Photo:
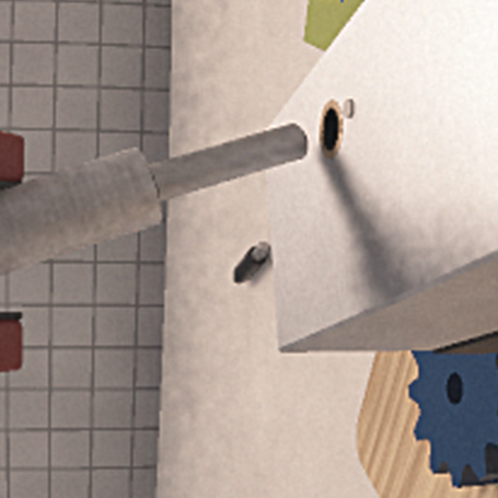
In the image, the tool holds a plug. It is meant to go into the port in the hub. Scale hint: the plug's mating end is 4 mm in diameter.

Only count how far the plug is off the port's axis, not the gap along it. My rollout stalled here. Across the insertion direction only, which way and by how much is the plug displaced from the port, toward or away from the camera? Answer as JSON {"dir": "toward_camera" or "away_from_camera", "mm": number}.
{"dir": "away_from_camera", "mm": 3}

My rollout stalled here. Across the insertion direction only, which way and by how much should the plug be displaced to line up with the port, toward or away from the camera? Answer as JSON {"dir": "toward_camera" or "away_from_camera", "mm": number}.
{"dir": "toward_camera", "mm": 3}

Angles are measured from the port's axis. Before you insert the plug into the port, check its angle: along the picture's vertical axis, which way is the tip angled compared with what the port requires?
Up

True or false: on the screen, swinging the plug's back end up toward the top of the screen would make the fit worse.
False

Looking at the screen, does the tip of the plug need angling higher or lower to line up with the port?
Lower

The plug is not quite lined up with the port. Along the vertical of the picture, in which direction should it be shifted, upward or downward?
Upward

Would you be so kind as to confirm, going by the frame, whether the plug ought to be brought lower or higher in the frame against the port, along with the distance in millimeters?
Higher, 1 mm
